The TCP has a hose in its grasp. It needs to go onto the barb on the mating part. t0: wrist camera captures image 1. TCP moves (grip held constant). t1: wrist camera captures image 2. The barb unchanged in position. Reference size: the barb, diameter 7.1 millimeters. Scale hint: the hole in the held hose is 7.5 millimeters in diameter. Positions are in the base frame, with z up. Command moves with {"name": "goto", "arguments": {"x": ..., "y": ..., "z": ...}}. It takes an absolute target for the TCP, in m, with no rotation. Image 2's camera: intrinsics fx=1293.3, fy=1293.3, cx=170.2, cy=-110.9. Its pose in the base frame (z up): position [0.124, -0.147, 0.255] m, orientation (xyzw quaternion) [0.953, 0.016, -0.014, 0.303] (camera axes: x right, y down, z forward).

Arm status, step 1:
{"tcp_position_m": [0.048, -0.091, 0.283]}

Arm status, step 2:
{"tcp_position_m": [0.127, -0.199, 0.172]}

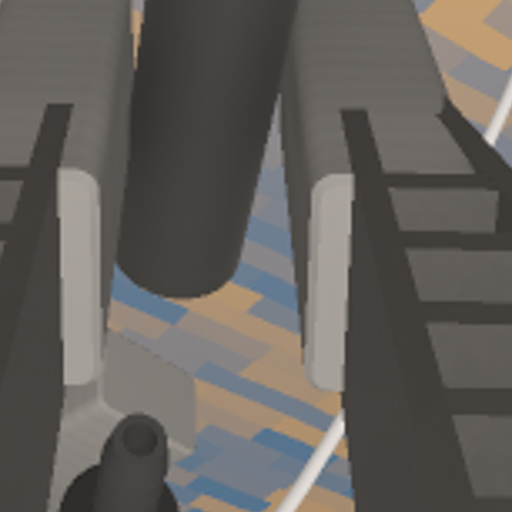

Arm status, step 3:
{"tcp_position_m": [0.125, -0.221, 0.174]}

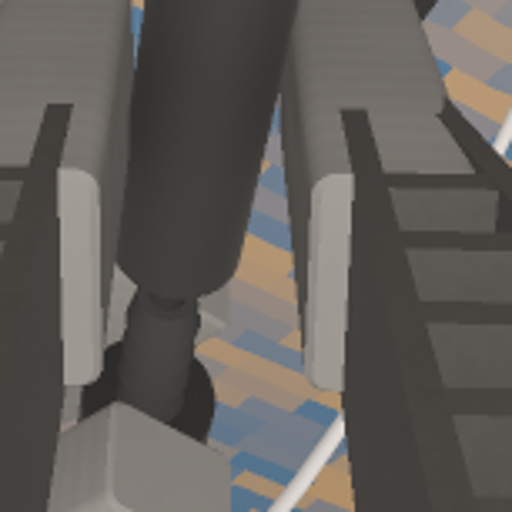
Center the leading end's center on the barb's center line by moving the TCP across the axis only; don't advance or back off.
{"name": "goto", "arguments": {"x": 0.125, "y": -0.221, "z": 0.174}}
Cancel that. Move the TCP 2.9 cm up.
{"name": "goto", "arguments": {"x": 0.125, "y": -0.221, "z": 0.203}}
